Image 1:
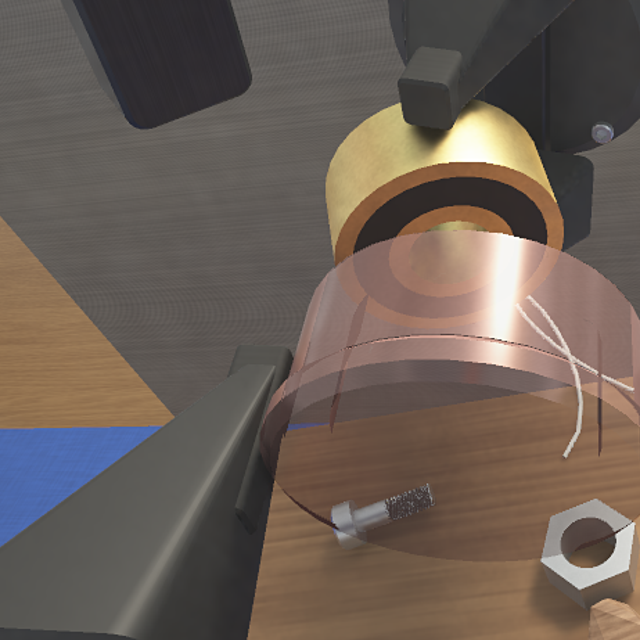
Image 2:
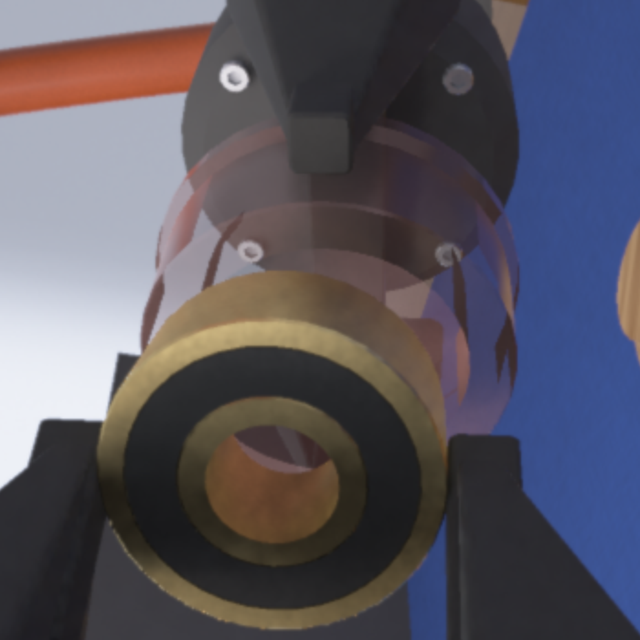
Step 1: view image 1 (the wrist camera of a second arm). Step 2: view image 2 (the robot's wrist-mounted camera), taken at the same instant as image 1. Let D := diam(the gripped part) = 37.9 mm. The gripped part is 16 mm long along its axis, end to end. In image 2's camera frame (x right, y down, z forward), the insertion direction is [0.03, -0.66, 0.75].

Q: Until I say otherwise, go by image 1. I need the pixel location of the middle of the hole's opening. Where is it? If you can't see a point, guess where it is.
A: [476, 348]
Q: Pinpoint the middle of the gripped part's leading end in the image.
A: [452, 253]
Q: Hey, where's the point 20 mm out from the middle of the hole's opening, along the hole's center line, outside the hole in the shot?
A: [487, 255]
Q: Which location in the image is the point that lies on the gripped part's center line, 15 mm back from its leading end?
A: [437, 193]
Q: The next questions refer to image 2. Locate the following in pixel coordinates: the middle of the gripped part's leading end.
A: [289, 420]
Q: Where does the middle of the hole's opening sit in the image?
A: [328, 369]
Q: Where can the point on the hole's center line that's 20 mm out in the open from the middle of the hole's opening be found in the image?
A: [317, 471]
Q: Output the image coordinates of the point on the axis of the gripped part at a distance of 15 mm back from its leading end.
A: [273, 479]
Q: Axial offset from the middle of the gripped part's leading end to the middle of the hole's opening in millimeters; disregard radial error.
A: 17 mm
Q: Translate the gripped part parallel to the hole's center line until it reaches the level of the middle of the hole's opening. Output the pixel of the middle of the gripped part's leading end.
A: [301, 337]
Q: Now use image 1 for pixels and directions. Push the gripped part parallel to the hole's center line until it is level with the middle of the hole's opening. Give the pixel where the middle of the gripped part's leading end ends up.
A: [440, 333]
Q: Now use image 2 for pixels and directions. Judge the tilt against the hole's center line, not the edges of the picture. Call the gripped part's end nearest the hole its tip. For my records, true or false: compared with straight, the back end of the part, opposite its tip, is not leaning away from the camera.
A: True
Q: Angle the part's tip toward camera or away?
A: toward
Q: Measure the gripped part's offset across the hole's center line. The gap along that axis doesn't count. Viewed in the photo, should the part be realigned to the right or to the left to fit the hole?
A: Right
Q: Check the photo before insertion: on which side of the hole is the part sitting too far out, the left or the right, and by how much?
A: The left, 4 mm
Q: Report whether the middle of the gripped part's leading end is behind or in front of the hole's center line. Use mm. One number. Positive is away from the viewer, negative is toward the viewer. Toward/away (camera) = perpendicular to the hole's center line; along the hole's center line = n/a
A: -5
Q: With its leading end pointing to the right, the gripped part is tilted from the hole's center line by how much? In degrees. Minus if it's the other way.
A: +2
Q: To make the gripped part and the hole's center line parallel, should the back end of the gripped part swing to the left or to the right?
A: right
